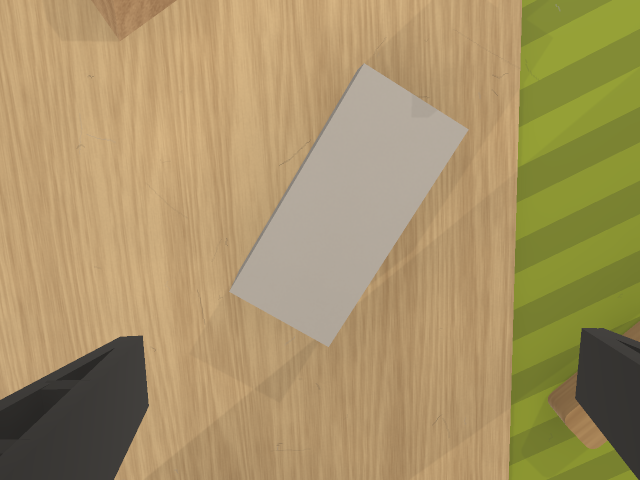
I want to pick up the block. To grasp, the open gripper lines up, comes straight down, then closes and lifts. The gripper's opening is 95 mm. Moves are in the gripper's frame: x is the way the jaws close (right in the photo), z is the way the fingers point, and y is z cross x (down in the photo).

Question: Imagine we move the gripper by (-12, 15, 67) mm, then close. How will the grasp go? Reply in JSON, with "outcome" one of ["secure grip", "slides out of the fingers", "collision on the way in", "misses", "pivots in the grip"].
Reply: {"outcome": "slides out of the fingers"}

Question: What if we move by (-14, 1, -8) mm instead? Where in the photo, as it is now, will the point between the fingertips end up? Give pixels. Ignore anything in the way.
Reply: (299, 391)

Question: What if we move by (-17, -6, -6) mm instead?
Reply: (284, 356)

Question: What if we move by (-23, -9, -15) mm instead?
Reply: (246, 362)
